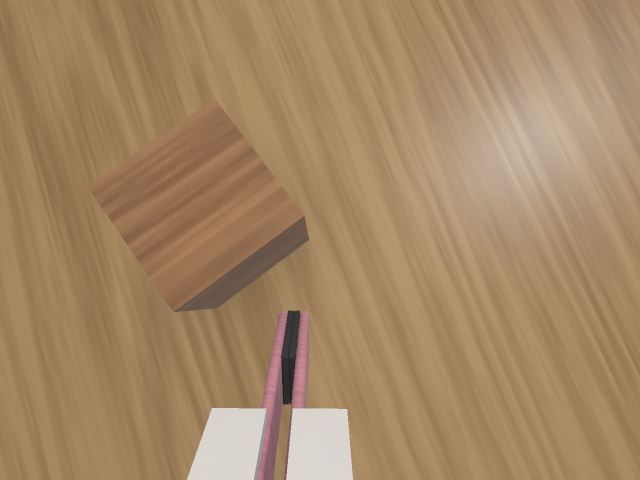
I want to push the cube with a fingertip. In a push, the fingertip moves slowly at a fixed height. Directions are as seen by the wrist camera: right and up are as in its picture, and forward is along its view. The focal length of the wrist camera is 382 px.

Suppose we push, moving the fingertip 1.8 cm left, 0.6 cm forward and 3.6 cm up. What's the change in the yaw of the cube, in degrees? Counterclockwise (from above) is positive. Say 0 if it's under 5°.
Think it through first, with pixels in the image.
The push goes from [294, 332] to [250, 239].
In the image, it goes mostly up.
The center of mass is at [216, 217]. Projected to the push's height, it's at [205, 208].
The push's line passes right of the center of mass.
Pushing up, right of the center of mass, turns it counterclockwise.
Answer: 11

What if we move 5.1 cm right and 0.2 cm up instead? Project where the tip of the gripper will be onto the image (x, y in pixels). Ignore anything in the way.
[427, 325]

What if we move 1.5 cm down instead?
[294, 371]

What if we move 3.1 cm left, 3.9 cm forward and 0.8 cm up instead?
[237, 295]

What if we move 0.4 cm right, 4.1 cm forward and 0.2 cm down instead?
[308, 316]
